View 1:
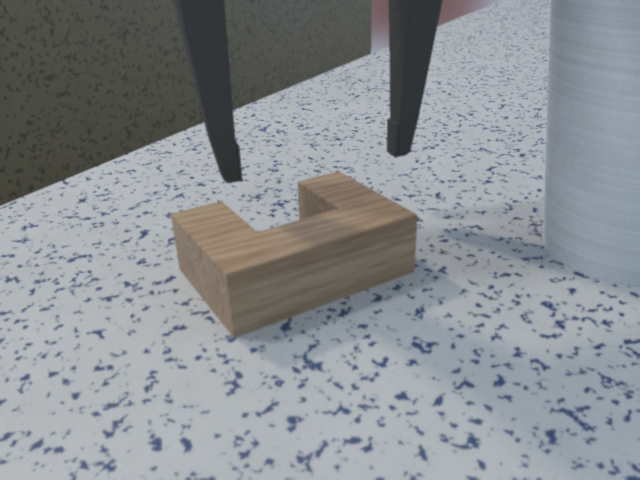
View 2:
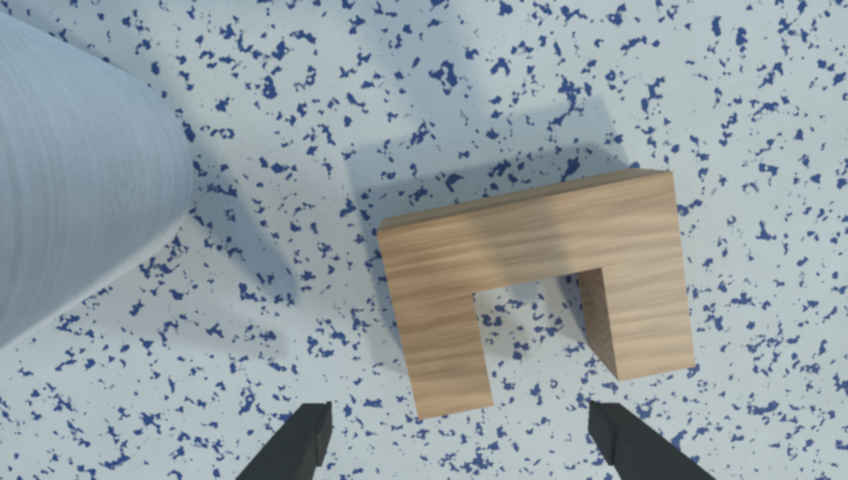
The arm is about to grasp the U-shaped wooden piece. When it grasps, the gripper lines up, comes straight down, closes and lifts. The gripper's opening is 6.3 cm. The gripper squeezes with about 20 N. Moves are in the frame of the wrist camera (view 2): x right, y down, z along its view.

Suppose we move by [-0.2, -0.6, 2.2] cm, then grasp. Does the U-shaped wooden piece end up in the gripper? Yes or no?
Yes

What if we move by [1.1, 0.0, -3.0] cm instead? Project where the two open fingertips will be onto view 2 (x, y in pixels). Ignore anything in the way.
[360, 472] and [698, 471]

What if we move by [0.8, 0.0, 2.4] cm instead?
[373, 387] and [588, 387]

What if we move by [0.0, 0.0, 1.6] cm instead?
[342, 395] and [569, 395]

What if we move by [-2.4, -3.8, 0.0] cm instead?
[236, 259] and [492, 259]
